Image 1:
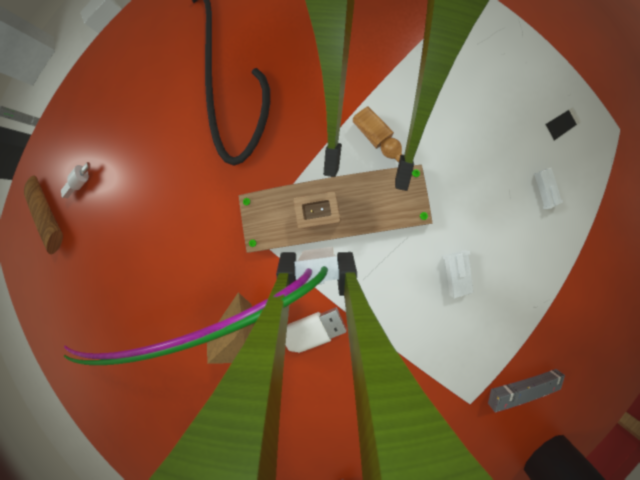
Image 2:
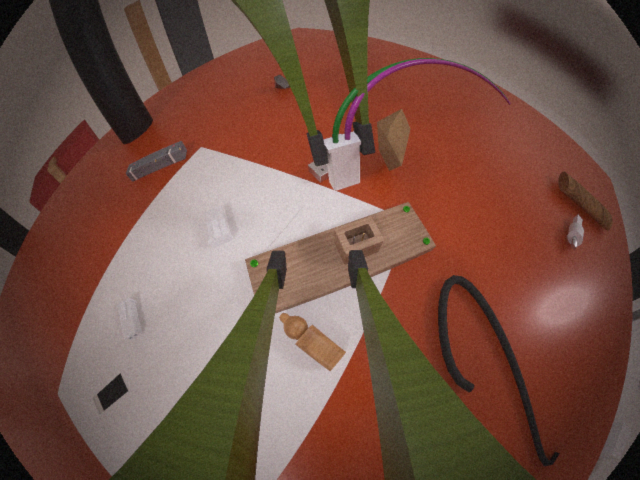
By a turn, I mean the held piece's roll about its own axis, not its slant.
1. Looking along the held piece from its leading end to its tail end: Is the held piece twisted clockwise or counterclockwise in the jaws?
clockwise

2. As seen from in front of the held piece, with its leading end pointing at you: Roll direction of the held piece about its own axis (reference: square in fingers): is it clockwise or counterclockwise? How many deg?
8 degrees clockwise

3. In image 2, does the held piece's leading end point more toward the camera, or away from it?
away

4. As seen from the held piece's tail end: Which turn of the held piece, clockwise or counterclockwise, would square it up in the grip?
clockwise
